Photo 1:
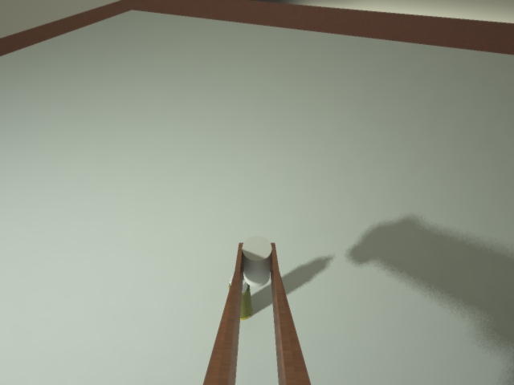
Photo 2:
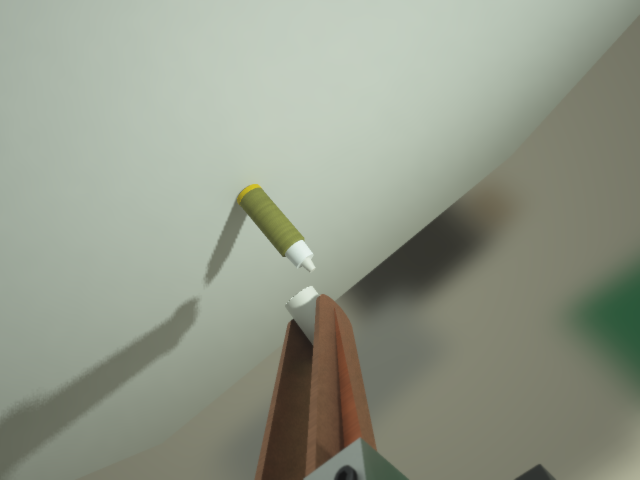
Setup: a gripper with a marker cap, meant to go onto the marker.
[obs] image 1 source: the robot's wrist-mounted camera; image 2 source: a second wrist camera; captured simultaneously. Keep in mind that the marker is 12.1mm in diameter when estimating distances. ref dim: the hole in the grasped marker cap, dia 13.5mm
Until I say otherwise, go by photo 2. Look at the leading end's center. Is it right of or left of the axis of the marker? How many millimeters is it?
13.7 mm left
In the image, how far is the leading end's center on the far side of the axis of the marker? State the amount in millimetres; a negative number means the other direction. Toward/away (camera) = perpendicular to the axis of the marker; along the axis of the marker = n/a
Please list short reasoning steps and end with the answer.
Photo 2: leading end at [298, 296], marker at [312, 270]
Photo 1: leading end at [256, 275], marker at [237, 274]
Let g be the gap along the axis, d the offset away from photo 2's camera, and s the offset to the right in photo 2
s ≈ -13.7 mm
In photo 2 it looks 5.3 mm out along the axis: 0.98 g + 0.21 d + 0.01 s = 5.3
In photo 1 it looks -2.4 mm out along the axis: 0.5 g + 0.76 d + 0.41 s = -2.4
Solving: g = 5.4 mm, d = 0.7 mm
Answer: +0.7
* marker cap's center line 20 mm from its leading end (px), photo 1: [256, 258]
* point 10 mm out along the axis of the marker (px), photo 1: [236, 266]
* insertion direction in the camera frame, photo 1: [0.03, 0.71, 0.70]
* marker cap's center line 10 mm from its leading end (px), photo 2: [310, 312]
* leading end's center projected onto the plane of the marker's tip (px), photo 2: [291, 288]
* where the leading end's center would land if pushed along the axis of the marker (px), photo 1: [257, 279]
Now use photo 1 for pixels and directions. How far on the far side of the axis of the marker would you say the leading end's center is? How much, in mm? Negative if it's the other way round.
-5.1
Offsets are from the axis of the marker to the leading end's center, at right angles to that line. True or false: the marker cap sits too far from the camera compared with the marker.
False
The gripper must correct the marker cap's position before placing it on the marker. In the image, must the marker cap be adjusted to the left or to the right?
To the left
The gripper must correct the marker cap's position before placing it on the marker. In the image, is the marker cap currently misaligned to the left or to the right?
To the right
